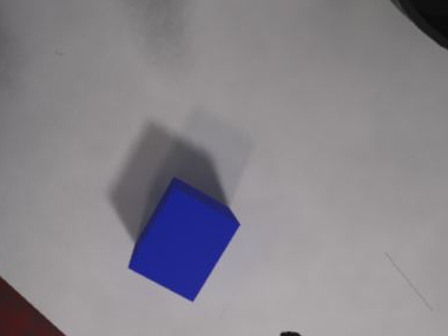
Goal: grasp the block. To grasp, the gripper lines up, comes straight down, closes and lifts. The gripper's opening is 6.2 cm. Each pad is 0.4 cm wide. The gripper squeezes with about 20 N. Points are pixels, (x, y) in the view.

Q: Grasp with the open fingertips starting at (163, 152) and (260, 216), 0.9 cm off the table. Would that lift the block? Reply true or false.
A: false
